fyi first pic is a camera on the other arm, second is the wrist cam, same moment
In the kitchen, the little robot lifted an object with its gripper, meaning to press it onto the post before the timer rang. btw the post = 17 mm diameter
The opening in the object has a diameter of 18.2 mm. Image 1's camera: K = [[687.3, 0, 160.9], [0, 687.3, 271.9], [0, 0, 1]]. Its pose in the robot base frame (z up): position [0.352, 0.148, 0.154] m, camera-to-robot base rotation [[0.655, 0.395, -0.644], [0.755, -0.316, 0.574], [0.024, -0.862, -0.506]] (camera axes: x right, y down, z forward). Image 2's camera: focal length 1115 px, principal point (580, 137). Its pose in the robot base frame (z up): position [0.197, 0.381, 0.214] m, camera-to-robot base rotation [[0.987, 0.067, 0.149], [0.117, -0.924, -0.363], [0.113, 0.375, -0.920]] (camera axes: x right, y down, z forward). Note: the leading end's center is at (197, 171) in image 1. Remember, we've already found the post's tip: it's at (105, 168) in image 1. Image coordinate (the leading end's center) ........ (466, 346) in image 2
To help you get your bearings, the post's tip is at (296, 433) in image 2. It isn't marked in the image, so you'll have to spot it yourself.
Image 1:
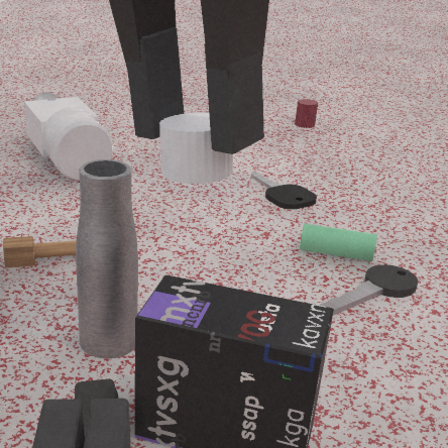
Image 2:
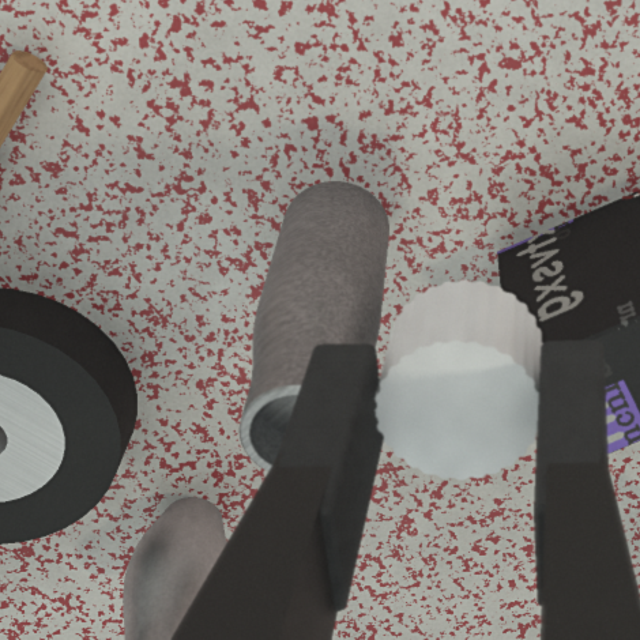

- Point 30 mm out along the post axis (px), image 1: (103, 75)
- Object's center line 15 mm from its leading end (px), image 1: (196, 124)
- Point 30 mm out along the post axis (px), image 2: (267, 579)
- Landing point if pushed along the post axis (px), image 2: (466, 338)
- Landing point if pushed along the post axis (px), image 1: (196, 178)
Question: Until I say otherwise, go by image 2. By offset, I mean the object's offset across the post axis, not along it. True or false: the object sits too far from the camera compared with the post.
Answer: False
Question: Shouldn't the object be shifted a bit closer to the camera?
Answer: No
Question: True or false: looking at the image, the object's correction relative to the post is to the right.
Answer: False
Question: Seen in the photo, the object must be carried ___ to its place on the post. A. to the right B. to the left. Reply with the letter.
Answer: B
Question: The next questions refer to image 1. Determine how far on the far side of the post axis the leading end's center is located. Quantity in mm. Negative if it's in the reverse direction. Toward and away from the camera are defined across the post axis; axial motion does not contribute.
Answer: -7
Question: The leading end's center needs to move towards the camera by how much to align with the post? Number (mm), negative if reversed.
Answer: -7
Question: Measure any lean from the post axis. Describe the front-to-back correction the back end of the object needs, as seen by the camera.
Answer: Leaning toward the camera
